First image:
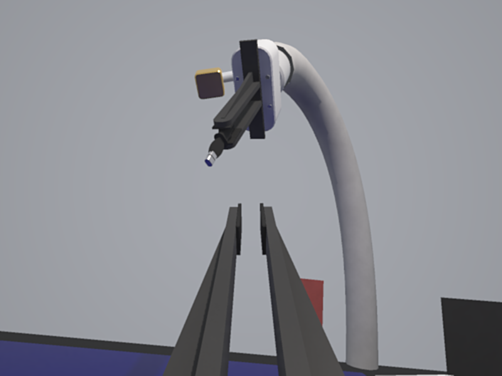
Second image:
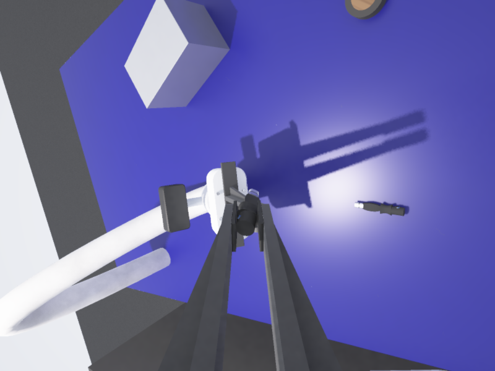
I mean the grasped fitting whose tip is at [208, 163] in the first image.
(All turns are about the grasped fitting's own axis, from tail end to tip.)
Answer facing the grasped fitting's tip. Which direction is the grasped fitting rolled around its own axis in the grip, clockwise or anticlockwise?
anticlockwise

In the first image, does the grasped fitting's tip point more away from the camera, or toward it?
toward
